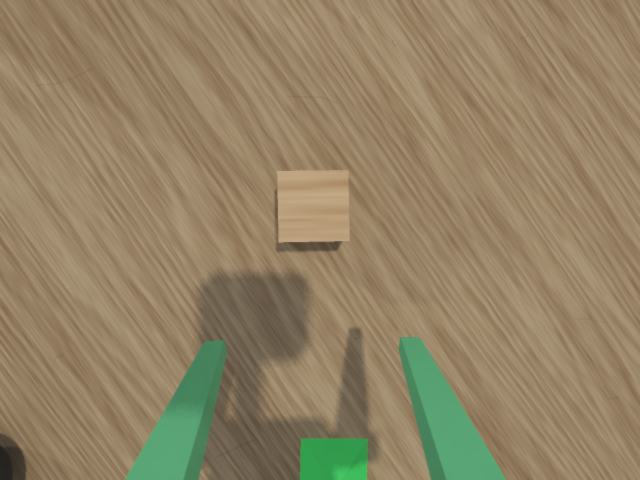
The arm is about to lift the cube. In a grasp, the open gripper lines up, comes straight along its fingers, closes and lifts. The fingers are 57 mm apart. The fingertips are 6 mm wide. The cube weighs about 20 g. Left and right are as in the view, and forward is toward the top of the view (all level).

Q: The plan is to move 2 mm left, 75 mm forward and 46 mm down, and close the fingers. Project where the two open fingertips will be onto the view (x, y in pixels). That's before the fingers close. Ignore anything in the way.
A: [245, 148] and [371, 147]

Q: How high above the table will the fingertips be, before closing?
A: 32 mm

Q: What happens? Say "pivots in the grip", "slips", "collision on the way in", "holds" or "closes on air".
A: closes on air

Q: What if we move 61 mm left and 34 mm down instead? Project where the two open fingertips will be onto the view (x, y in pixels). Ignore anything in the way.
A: [96, 322] and [234, 320]

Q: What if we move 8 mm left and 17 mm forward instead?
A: [201, 294] and [376, 292]

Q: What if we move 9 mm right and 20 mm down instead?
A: [262, 330] and [410, 327]

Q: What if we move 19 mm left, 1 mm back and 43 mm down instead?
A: [204, 318] and [333, 316]

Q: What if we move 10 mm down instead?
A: [232, 337] and [392, 334]

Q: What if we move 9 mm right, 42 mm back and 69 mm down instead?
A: [275, 386] and [385, 384]

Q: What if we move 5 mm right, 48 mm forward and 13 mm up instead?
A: [231, 194] and [426, 192]
